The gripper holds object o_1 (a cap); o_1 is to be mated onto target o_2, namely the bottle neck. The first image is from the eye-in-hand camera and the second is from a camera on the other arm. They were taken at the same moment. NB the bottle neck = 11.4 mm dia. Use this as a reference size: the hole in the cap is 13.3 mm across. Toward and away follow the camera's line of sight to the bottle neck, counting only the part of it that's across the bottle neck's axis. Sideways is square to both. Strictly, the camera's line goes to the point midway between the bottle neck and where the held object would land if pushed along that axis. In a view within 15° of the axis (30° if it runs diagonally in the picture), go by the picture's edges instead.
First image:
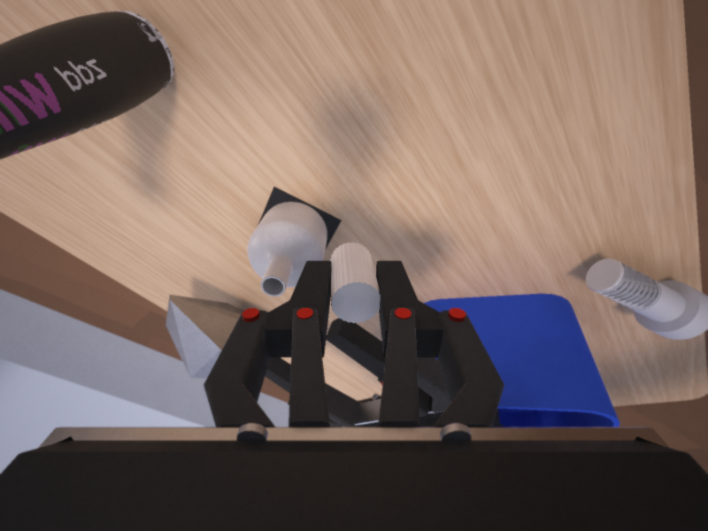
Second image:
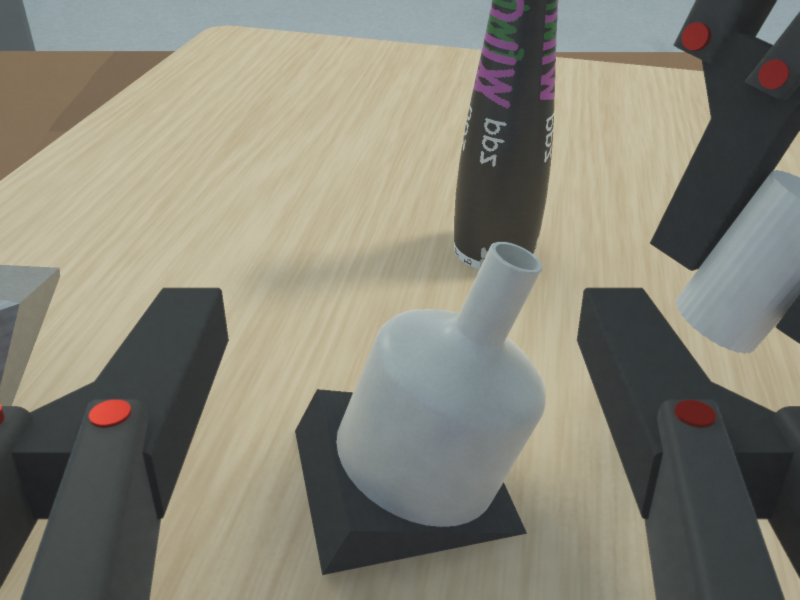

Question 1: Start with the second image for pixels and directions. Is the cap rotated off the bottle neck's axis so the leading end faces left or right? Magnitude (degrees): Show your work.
Leading end at x=715, y=322
20 mm back along its center line: x=783, y=239
If it were straight, that would be at x=776, y=234
The difference has a component of 7.8 px right
At about 6.03 px/mm, that's 7.8 / 6.03 = 1.3 mm
Its rear end leans asin(1.3 / 20) = 4° that way, so its leading end points left
So: Left, 4°
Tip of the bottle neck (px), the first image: x=273, y=286
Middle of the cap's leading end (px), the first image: x=351, y=260
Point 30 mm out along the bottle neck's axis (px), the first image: x=254, y=331
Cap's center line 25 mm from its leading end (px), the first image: x=355, y=296
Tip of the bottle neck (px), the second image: x=516, y=256
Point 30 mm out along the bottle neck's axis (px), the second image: x=584, y=120
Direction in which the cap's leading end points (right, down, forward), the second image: [-0.38, 0.76, 0.53]
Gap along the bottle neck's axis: 5.9 mm
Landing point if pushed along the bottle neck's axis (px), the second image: x=698, y=346
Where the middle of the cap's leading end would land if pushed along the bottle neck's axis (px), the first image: x=351, y=253
